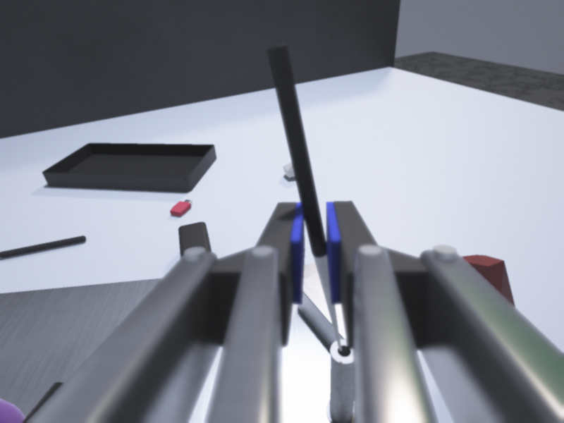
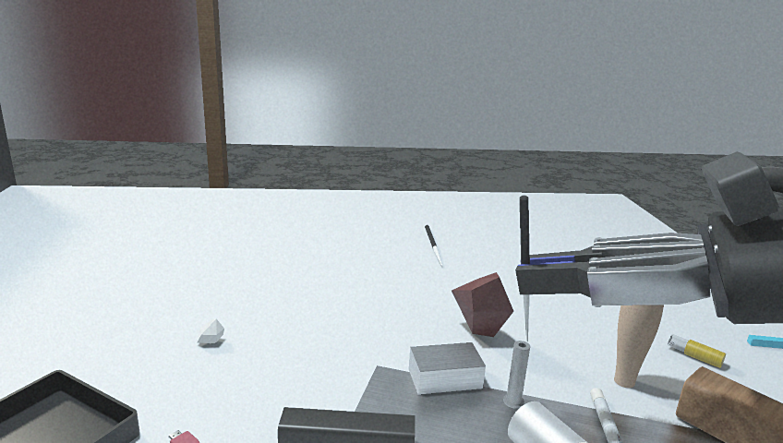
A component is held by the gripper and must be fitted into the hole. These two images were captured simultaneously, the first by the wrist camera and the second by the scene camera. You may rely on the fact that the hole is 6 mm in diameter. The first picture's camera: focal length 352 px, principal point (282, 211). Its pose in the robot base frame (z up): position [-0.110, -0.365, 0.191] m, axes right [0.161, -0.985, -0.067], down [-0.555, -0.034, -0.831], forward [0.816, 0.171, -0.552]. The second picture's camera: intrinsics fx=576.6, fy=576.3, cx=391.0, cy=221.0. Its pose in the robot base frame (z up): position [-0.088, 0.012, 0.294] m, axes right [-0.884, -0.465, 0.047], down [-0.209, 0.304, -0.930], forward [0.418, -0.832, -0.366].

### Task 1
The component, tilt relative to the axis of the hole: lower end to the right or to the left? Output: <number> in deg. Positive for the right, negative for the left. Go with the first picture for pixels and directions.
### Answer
10
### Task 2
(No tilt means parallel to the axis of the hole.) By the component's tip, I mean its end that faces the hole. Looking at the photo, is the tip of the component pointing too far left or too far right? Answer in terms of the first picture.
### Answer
It's pointing too far right.
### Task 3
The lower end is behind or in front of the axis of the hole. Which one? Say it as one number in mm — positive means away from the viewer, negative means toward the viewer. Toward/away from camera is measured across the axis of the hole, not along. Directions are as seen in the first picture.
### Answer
-3.6
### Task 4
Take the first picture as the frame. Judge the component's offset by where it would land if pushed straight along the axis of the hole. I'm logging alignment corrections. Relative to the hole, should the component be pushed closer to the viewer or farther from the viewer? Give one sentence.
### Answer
It should be pushed farther from the viewer.
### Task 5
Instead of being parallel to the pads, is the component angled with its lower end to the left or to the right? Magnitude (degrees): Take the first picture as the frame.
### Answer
Right, 9°
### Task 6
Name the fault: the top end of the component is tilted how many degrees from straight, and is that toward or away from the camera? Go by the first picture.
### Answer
6 degrees away from the camera
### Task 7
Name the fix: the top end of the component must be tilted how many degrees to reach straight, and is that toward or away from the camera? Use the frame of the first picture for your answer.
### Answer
6 degrees toward the camera
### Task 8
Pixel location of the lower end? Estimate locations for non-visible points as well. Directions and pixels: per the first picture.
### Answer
(340, 349)
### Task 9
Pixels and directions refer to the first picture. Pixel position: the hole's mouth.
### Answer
(344, 351)
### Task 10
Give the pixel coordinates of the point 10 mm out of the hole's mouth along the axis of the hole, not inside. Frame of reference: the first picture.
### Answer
(344, 336)
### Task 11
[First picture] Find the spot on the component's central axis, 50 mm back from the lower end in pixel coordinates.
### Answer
(320, 252)
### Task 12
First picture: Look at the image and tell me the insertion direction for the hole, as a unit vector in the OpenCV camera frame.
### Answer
[0.07, 0.83, 0.55]
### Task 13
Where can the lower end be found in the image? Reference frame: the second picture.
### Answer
(527, 341)
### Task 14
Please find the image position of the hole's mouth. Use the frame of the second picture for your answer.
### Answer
(522, 345)
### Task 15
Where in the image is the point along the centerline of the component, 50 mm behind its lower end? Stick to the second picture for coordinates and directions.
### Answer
(525, 285)
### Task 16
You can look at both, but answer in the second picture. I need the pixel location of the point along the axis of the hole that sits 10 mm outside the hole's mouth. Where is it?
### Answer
(523, 333)
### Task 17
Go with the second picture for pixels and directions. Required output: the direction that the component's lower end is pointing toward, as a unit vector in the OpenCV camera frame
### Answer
[0.13, 0.88, 0.46]
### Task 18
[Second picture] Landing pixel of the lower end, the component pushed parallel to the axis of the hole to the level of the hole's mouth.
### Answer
(526, 347)
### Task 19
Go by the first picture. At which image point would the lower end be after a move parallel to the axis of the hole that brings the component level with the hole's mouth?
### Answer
(340, 357)
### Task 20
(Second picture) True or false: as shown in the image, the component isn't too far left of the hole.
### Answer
True
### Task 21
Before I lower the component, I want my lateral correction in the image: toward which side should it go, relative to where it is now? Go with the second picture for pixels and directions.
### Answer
The left.
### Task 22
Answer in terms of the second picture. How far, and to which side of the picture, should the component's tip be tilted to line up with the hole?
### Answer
8° to the left
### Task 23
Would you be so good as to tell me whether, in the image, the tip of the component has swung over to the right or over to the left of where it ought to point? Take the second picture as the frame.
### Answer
It has swung 8° over to the right.
